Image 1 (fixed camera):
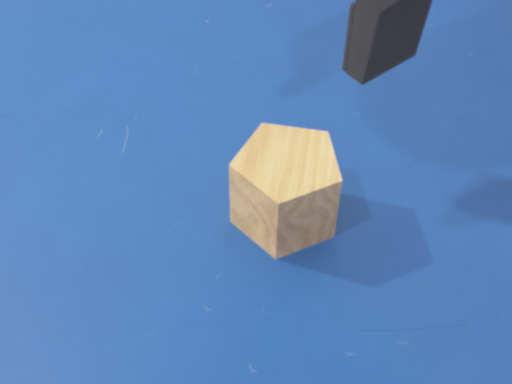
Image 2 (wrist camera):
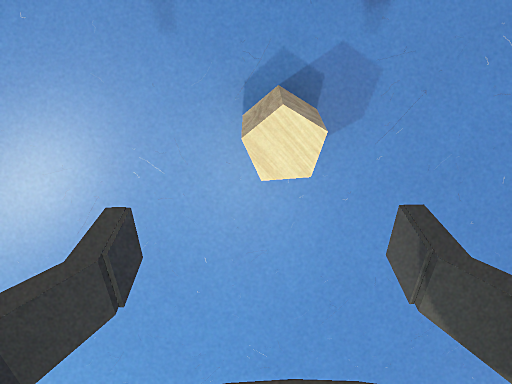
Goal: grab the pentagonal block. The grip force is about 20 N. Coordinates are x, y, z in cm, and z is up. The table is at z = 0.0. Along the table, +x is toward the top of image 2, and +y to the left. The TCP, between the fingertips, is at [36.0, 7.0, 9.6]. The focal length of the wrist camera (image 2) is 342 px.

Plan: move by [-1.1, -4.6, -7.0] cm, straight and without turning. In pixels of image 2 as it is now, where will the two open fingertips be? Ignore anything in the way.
[270, 162] and [429, 161]

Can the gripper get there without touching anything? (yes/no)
no
